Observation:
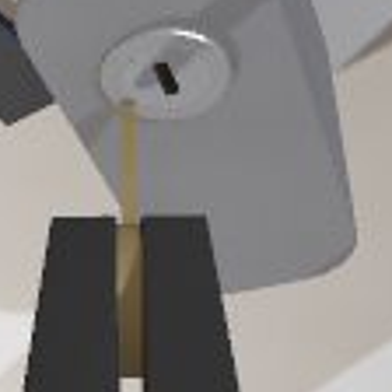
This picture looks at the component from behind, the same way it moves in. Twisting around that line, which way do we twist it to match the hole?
Counterclockwise.
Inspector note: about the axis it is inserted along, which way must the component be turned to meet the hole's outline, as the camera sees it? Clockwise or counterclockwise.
counterclockwise
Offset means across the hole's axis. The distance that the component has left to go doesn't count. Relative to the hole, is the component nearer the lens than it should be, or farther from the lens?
Farther
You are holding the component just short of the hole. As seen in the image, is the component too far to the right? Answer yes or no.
No
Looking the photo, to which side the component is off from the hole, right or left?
Left
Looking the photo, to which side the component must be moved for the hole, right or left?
Right
